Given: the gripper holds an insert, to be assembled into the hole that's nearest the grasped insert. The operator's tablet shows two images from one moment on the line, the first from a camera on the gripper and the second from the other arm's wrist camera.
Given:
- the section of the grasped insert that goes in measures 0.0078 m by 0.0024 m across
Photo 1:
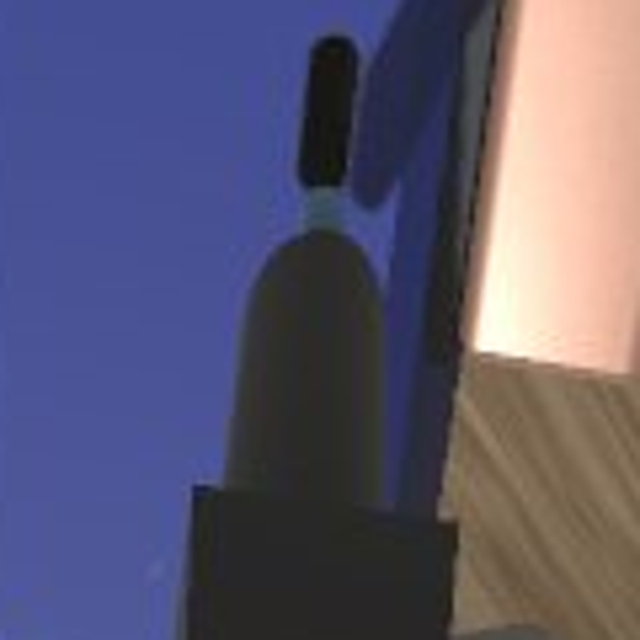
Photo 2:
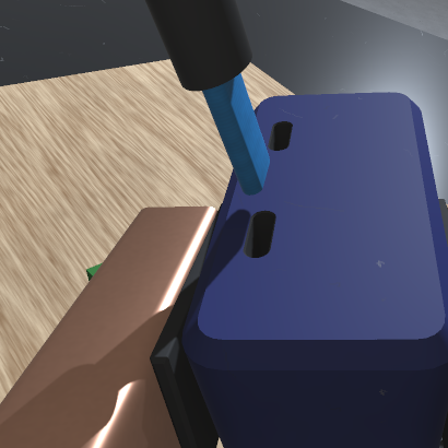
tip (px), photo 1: (317, 259)
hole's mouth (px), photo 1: (328, 116)
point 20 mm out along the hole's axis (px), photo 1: (251, 217)
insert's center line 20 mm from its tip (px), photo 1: (310, 382)
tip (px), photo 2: (257, 176)
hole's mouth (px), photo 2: (260, 233)
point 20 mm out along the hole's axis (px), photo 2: (225, 39)
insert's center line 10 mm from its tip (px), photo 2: (226, 92)
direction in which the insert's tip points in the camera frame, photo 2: [0.22, 0.67, 0.71]
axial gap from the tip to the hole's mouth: 3 mm
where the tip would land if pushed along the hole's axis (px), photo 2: (261, 199)
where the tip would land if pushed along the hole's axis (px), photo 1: (327, 243)

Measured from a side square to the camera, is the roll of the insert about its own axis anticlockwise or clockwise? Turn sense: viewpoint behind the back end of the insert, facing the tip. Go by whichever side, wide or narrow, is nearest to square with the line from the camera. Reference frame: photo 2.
clockwise

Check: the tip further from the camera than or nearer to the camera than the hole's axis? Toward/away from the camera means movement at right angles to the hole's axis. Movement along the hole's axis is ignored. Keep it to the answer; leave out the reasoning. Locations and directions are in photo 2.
further

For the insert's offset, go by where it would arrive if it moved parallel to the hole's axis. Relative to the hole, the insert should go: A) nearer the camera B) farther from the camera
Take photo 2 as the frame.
A

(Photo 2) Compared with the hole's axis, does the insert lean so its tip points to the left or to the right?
right

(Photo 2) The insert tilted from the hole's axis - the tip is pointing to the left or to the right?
right
